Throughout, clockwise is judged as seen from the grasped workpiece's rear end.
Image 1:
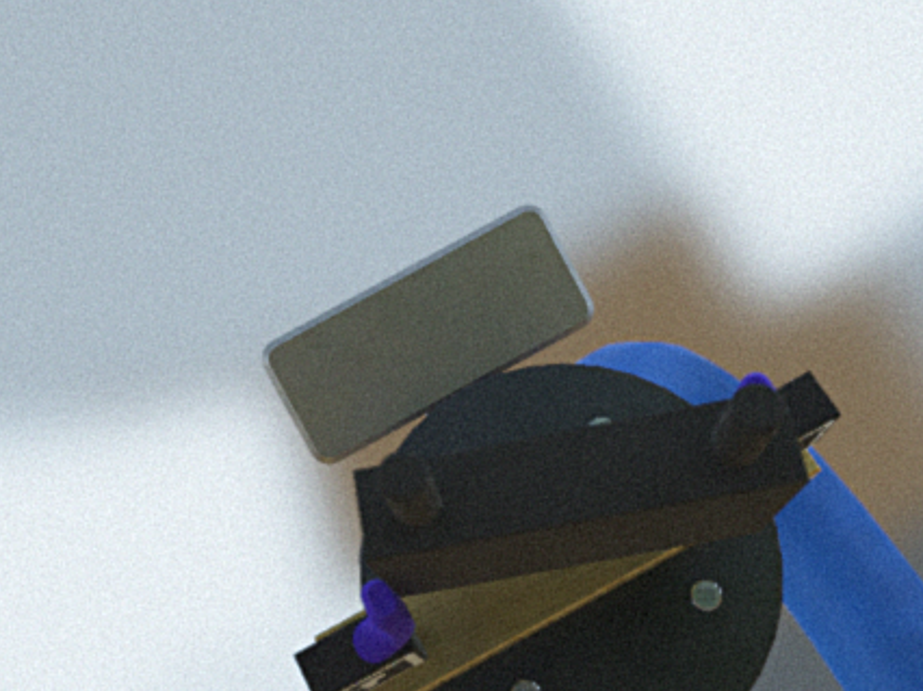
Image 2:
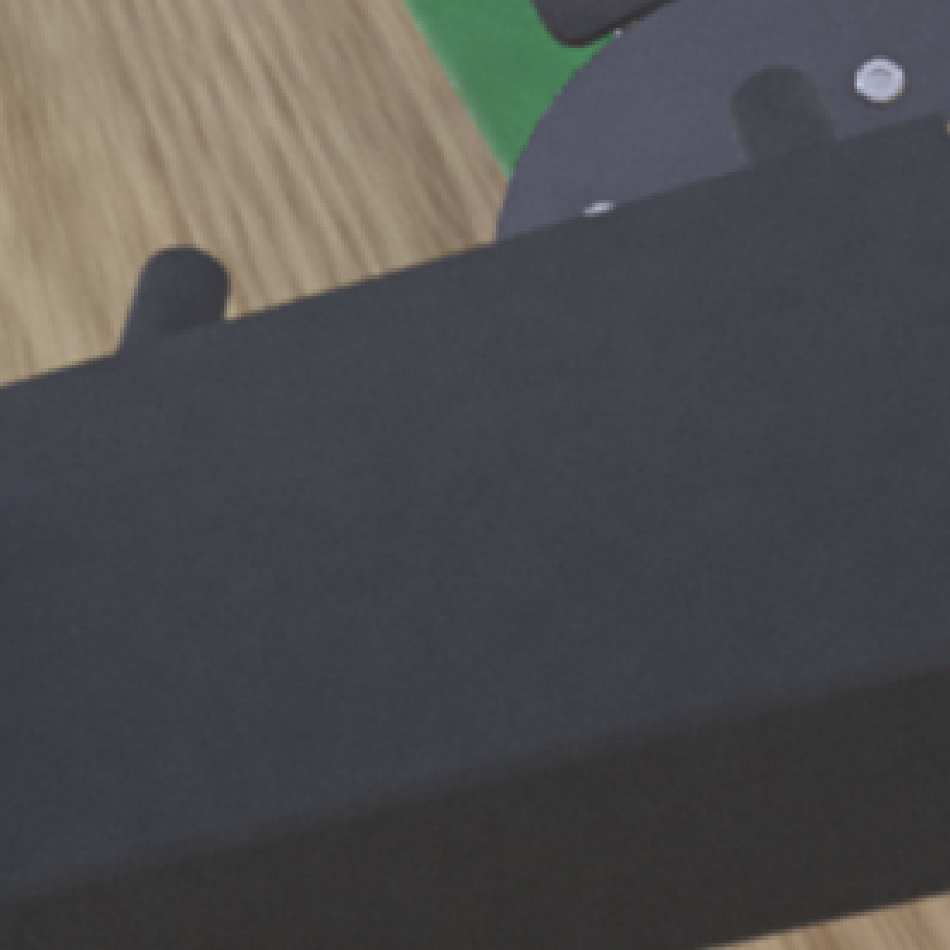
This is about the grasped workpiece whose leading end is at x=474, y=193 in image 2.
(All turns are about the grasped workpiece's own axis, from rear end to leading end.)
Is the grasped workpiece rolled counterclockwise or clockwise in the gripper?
Counterclockwise
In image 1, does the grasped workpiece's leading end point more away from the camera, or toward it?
Toward
